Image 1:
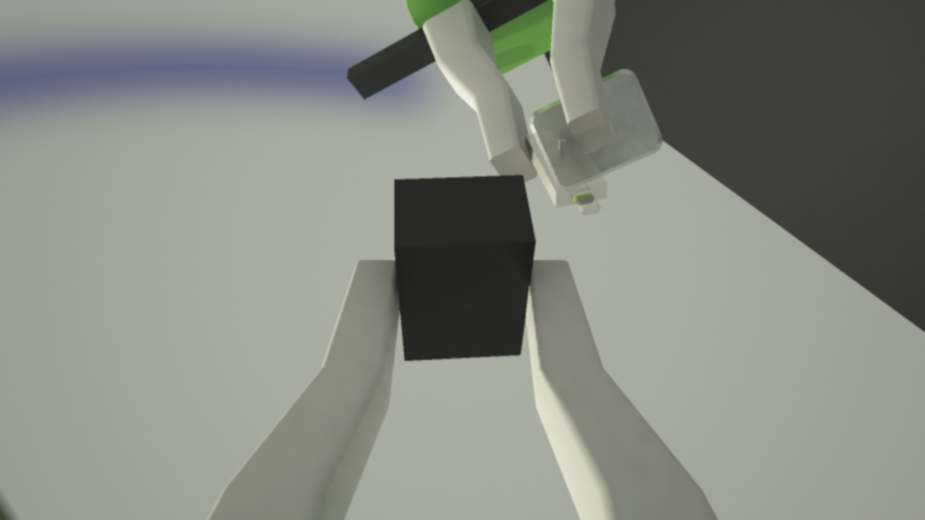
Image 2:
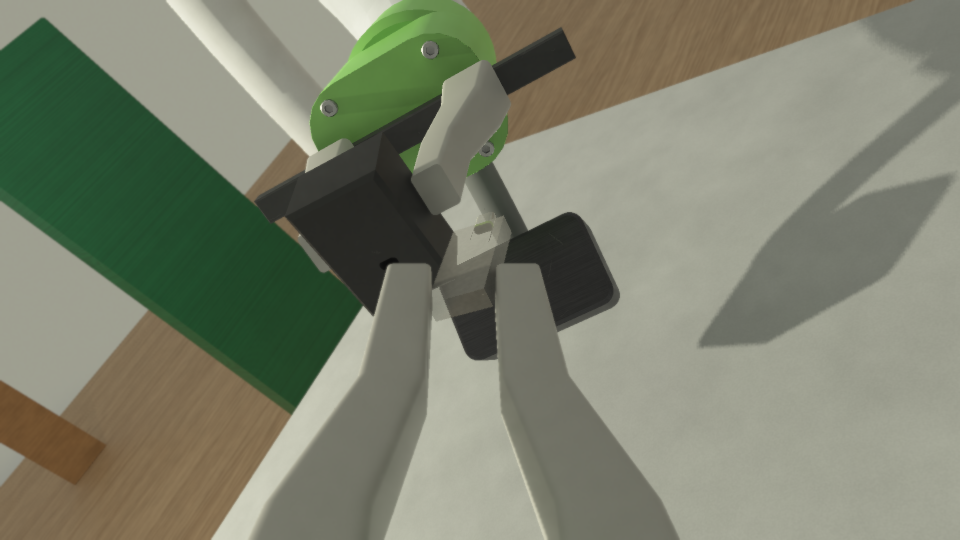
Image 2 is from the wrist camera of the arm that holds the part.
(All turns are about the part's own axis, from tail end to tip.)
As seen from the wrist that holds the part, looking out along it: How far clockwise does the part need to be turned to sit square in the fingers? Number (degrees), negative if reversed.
+24.9
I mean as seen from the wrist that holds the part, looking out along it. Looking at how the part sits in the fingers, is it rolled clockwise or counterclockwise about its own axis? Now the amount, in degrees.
Counterclockwise, 24.9°
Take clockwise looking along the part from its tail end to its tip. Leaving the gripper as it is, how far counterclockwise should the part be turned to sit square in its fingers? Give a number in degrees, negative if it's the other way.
-24.9
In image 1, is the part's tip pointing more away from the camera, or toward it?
Toward
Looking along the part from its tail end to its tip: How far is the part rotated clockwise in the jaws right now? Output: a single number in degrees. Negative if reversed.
-24.9
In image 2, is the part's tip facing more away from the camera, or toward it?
Away
